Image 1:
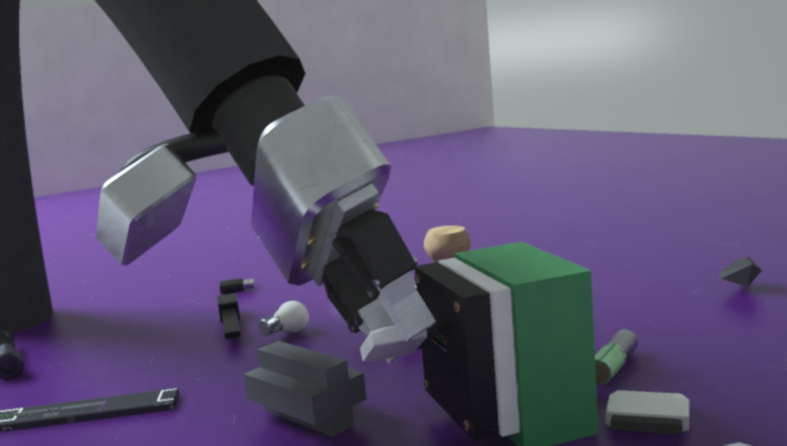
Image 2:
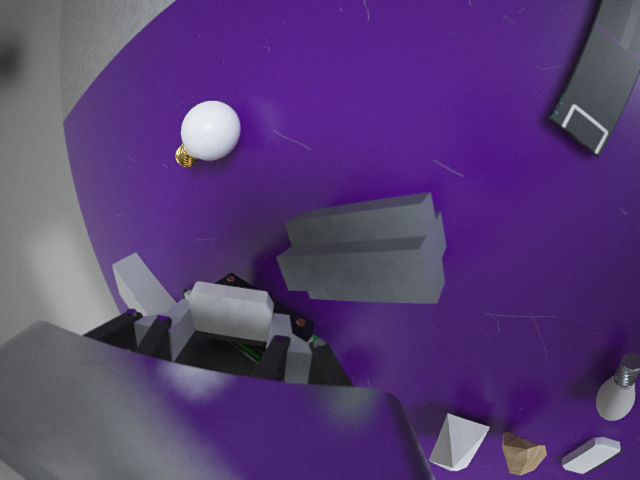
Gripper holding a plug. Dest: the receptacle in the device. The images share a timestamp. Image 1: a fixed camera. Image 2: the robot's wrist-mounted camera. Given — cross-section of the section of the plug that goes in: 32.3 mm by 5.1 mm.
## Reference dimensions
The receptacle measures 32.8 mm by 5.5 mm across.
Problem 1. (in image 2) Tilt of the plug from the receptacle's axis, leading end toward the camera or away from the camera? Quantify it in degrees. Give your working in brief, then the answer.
If it were straight, the plug would be seen about 39° from end-on
It's seen about 37° from end-on
Its back end leans 39 - 37 = 2° toward the camera, so its leading end points away from the camera
=> 2 deg away
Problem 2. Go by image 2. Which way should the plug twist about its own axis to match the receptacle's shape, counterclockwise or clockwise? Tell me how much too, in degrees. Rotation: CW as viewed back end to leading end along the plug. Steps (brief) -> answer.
Across its leading end, its midline runs from (203, 332) to (265, 342)
Matched to the receptacle, that would run from (212, 321) to (258, 356)
So it's rolled about 32° counterclockwise
=> 32 deg clockwise
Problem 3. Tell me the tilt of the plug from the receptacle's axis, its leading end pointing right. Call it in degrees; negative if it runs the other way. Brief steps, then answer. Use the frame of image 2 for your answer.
Leading end at (233, 338)
30 mm back along its center line: (229, 295)
If it were straight, that would be at (228, 294)
The difference has a component of 1.0 px right
At about 2.3 px/mm, that's 1.0 / 2.3 = 0.4 mm
Its back end leans asin(0.4 / 30) = 1° that way, so its leading end points left
=> -1
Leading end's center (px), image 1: (430, 335)
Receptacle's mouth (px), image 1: (433, 335)
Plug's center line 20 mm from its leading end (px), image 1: (391, 342)
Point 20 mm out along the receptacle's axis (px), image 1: (395, 342)
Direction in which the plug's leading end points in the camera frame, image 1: [0.96, -0.14, 0.26]
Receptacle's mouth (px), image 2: (239, 342)
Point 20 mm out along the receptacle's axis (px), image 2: (236, 316)
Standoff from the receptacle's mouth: 2.7 mm
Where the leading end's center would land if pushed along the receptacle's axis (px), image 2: (234, 341)
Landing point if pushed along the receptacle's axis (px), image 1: (435, 334)
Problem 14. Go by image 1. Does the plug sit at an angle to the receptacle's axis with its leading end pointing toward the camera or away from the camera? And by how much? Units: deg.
1 deg toward
